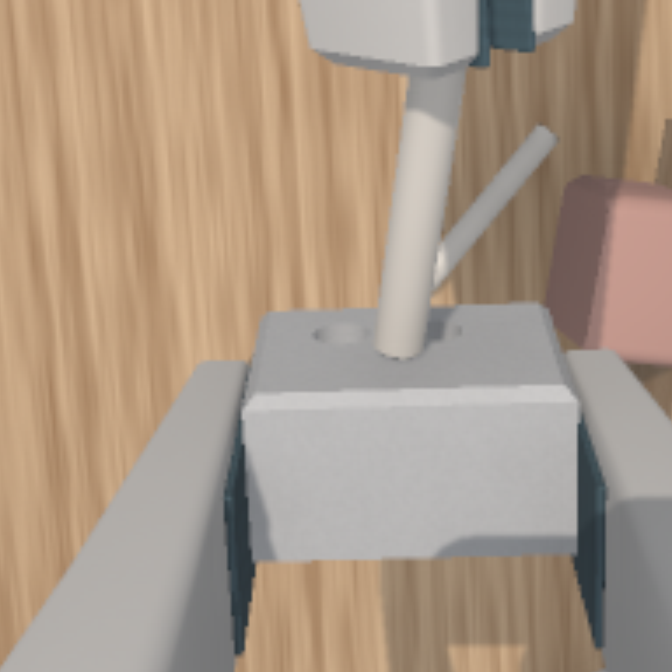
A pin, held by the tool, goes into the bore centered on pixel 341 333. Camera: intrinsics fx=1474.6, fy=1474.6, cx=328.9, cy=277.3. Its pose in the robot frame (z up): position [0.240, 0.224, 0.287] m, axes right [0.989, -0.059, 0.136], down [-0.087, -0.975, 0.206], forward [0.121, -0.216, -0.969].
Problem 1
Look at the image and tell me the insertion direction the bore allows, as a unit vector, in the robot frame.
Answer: [0.00, -0.99, -0.11]
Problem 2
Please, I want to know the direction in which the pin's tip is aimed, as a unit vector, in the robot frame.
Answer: [-0.12, -0.95, -0.30]
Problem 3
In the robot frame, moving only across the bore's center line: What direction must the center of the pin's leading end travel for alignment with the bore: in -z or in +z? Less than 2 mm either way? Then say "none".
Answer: -z
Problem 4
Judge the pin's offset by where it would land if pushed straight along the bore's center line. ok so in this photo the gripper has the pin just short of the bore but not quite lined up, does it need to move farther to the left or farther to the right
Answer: farther to the left
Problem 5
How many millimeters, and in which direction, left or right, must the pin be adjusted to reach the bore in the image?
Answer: 6 mm, left
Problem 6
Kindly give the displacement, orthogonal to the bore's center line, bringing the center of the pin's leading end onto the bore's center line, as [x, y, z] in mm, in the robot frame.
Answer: [-4.9, 0.8, -7.1]
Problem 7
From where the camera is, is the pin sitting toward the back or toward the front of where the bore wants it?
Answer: front
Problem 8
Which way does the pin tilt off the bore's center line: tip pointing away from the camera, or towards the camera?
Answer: away
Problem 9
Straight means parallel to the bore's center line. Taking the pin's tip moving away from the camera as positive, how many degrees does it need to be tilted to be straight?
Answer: -10°
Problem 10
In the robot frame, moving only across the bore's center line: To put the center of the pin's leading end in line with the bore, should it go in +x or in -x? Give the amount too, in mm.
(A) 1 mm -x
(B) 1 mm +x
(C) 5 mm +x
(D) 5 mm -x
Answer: D
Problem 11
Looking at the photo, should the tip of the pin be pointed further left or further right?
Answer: It should be pointed further right.
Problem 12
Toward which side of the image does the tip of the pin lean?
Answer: Left
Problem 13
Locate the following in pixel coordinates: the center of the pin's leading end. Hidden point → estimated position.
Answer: (397, 347)
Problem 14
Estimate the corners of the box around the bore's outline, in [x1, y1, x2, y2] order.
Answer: [313, 323, 369, 344]
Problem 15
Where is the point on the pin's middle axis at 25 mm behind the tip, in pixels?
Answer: (429, 126)
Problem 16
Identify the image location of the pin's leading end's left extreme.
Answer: (376, 346)
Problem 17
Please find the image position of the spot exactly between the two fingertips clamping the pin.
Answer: (442, 50)
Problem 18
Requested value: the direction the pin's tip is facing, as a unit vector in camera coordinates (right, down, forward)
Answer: [-0.10, 0.87, 0.48]
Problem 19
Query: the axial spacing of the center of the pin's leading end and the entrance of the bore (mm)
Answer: 1 mm
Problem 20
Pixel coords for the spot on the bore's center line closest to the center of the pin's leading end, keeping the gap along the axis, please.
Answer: (341, 328)
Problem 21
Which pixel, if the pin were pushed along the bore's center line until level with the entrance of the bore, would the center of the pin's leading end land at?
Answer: (398, 353)
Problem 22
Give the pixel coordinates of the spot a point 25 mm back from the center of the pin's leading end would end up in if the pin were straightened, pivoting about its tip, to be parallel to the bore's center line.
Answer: (390, 111)
